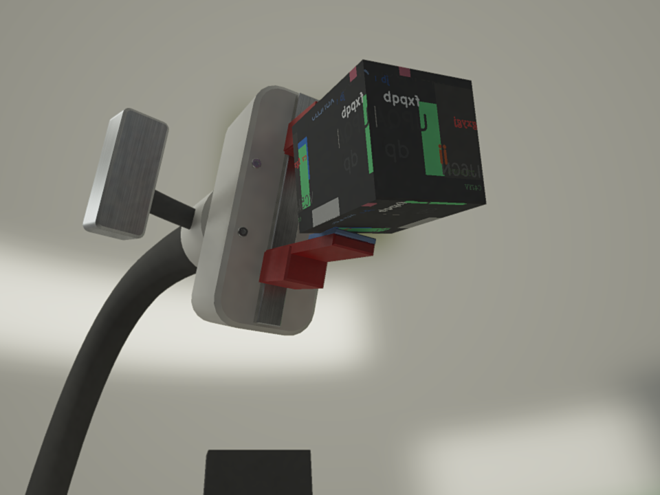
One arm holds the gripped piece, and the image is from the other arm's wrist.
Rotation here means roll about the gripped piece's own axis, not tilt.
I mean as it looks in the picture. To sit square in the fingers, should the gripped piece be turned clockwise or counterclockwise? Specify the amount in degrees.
clockwise, 14 deg

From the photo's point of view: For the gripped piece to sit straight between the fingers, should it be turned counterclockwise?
no

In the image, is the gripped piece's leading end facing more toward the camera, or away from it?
toward

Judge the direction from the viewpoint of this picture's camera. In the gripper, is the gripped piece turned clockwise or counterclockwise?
counterclockwise

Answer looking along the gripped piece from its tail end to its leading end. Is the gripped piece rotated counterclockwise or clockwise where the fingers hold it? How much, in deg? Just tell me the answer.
clockwise, 14 deg
